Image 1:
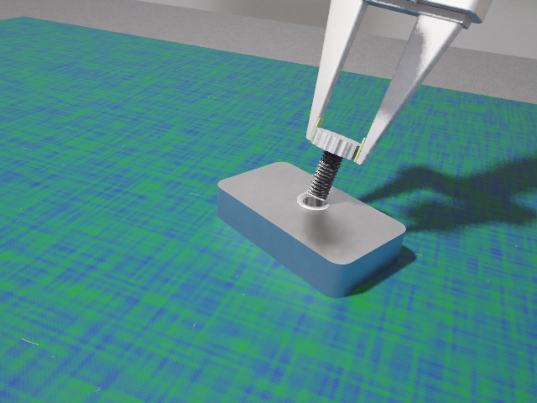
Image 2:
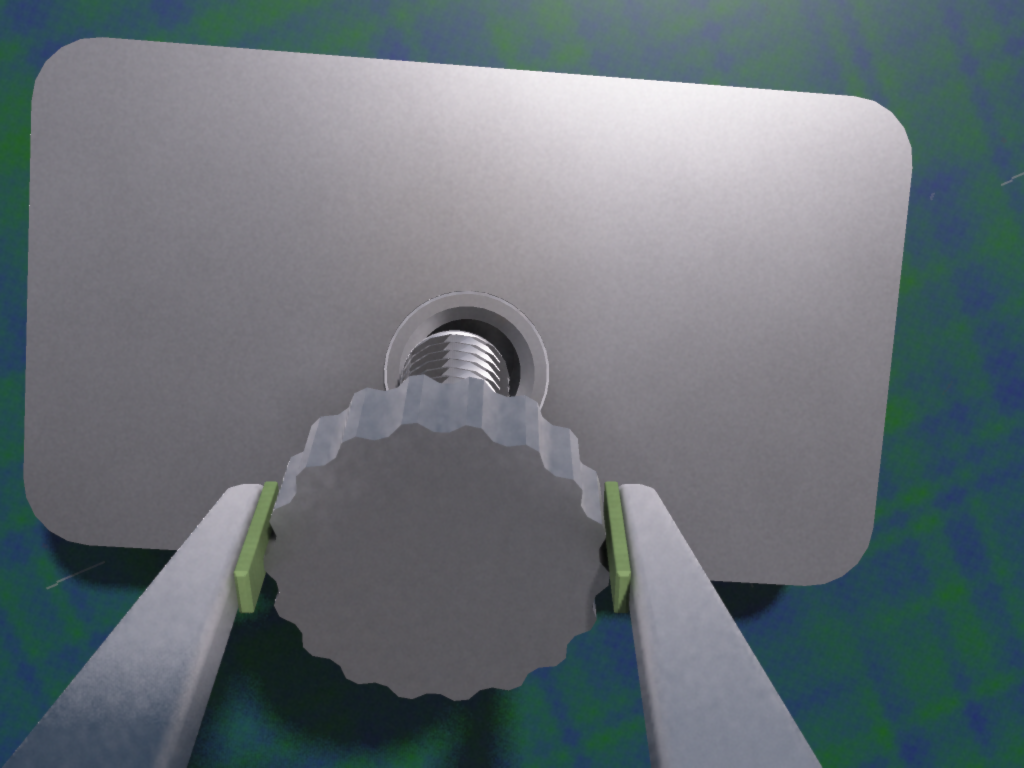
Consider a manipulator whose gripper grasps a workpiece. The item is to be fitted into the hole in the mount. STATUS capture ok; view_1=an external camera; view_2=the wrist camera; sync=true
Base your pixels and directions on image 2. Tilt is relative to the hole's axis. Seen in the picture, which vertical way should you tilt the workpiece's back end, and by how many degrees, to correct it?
Up, 22°

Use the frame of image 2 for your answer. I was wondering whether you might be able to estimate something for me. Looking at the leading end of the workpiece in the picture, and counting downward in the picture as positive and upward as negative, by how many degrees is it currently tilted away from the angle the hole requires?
-22°

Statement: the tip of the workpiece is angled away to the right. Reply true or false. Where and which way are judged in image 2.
true

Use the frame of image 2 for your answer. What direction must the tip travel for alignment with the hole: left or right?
right

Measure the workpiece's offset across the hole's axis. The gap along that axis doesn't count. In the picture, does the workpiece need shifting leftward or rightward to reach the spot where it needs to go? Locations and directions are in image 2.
It needs shifting rightward.

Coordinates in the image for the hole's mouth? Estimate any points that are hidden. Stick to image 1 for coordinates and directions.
[314, 199]

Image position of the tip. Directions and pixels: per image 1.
[316, 196]

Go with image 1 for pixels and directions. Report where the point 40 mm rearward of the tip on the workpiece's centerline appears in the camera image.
[337, 145]

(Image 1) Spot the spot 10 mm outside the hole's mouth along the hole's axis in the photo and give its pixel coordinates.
[315, 188]

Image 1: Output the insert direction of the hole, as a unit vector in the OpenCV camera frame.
[-0.07, 0.86, 0.50]

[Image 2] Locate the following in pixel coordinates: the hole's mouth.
[467, 374]

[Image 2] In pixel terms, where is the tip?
[455, 376]

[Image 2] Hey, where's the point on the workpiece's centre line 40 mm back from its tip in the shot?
[440, 538]

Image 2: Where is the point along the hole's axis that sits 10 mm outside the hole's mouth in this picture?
[467, 381]

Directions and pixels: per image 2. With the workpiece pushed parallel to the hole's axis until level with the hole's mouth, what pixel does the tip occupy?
[455, 373]

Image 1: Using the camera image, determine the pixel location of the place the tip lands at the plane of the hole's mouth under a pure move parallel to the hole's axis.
[315, 200]
